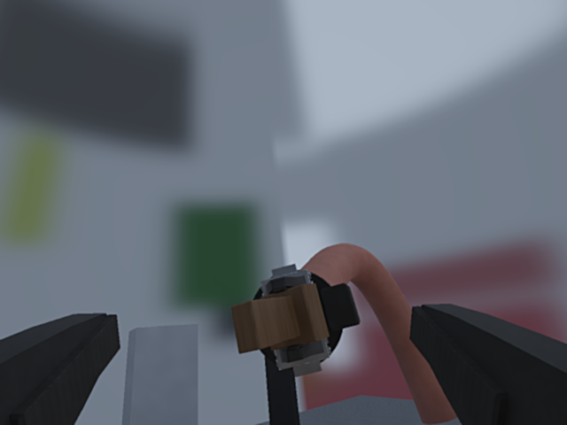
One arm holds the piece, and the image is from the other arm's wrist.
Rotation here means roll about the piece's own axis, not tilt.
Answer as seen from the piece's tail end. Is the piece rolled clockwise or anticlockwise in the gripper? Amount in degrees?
0.0°
